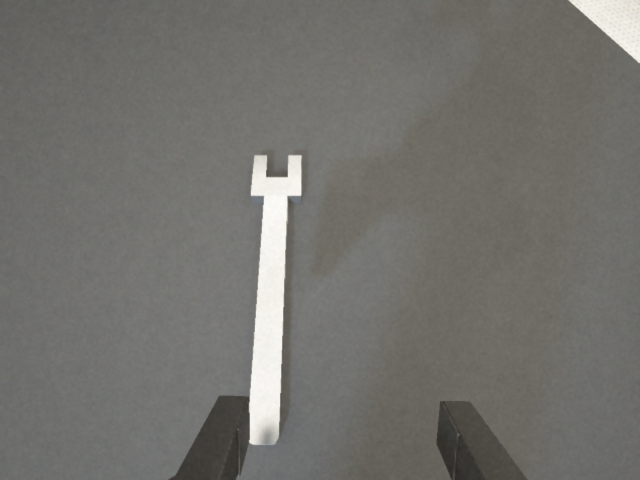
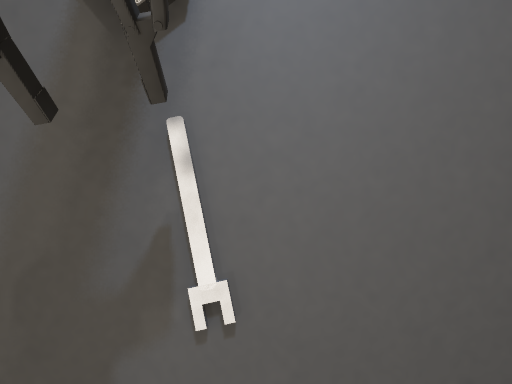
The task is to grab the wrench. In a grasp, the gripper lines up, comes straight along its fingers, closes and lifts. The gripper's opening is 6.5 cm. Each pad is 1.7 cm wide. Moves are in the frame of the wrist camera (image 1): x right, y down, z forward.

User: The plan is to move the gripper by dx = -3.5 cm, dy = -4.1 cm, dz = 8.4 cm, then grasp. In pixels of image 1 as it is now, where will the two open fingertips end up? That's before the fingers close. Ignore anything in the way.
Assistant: [214, 275] and [329, 278]

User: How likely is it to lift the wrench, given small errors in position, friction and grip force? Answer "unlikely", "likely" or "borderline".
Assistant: likely

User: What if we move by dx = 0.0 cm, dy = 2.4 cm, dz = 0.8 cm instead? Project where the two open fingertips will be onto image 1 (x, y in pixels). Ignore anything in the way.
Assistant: [254, 471] and [430, 475]

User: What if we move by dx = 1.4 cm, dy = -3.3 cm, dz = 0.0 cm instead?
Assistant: [291, 321] and [479, 325]

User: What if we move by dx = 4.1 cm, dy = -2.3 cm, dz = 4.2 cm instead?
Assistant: [357, 325] and [500, 328]

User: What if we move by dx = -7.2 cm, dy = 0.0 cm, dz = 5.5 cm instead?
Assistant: [123, 365] and [256, 368]
